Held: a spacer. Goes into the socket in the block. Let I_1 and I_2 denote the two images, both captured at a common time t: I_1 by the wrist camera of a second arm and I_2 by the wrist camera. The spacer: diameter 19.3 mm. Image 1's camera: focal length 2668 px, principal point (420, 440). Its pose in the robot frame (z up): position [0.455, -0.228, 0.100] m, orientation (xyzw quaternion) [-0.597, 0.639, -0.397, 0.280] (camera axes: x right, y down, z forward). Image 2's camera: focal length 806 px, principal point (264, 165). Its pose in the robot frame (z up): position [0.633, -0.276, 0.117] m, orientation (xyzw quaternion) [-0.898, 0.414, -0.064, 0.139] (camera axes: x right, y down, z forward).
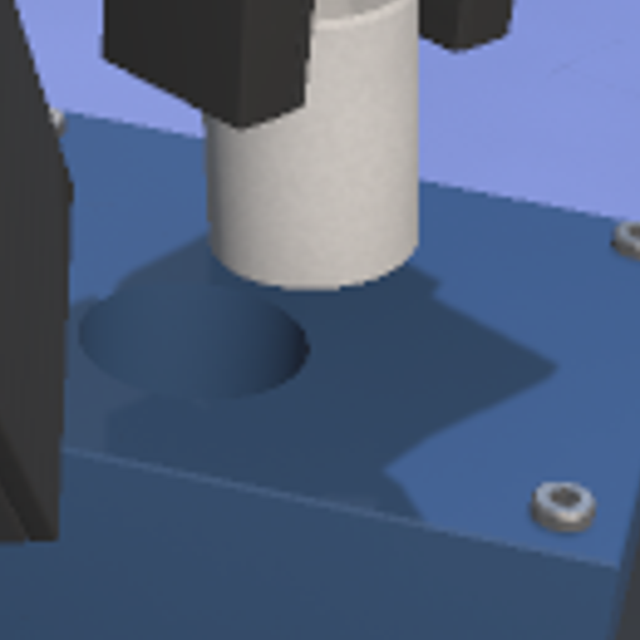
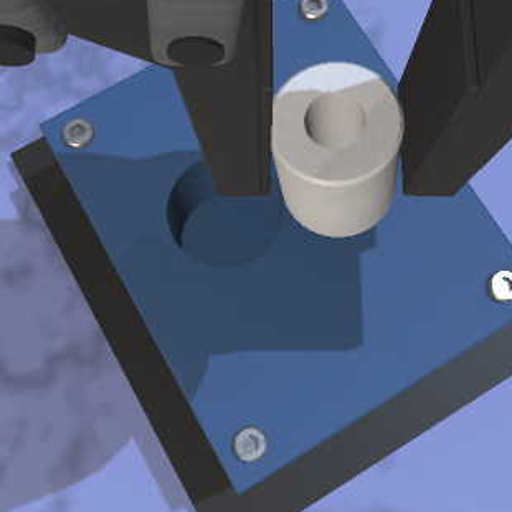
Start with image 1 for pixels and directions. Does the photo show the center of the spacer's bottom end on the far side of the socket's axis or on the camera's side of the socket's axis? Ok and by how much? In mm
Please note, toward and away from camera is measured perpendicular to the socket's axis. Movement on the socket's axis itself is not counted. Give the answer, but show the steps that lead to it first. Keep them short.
Image 1: leading end at (314, 234), socket at (194, 339)
Image 2: leading end at (338, 182), socket at (225, 210)
Let g be the gap along the axis, d the offset away from image 1's camera, and s the offset to the right in image 1
s ≈ 9.8 mm
In image 1 it looks 10.5 mm out along the axis: 0.86 g + 0.5 d - 0.01 s = 10.5
In image 2 it looks 19.7 mm across the axis (right is positive): 0.85 d + 0.52 s = 19.7
Solving: g = 2.3 mm, d = 17.2 mm
Answer: far side, 17.2 mm

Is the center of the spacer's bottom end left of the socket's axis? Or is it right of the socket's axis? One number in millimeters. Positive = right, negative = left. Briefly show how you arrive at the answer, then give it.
Leading end at (314, 234), socket at (194, 339)
Gap along the axis ≈ 2.3 mm
Pushed straight in, it lands at (311, 256)
Its miss has a component of 109.3 px right
Scale that way ≈ 11.21 px/mm
Offset = 109.3 / 11.21 = 9.8 mm
Answer: 9.8

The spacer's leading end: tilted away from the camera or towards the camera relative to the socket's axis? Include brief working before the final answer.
Leading end at (314, 234)
10 mm back along its center line: (311, 137)
If it were straight, that would be at (324, 136)
The difference has a component of 1.6 px towards the camera
At about 4.86 px/mm, that's 1.6 / 4.86 = 0.3 mm
Its top leans asin(0.3 / 10) = 2° that way, so its leading end points away from the camera
Answer: away

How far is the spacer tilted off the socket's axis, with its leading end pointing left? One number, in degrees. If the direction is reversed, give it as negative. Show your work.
Leading end at (314, 234)
10 mm back along its center line: (311, 137)
If it were straight, that would be at (324, 136)
The difference has a component of 12.9 px left
At about 11.15 px/mm, that's 12.9 / 11.15 = 1.2 mm
Its top leans asin(1.2 / 10) = 7° that way, so its leading end points right
Answer: -7
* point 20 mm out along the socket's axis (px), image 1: (211, 130)
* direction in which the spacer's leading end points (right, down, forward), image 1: [0.00, 0.83, 0.56]
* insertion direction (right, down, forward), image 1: [-0.12, 0.84, 0.53]
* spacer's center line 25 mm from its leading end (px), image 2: (335, 122)
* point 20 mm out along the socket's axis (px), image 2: (219, 176)
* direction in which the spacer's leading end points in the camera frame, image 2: [0.10, 0.36, 0.93]
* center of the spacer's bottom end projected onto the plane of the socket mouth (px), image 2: (337, 186)

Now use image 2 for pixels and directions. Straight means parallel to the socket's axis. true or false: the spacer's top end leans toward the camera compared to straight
false

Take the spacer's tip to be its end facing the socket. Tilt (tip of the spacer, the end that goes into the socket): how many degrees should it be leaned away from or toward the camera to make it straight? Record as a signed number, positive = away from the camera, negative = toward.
3°
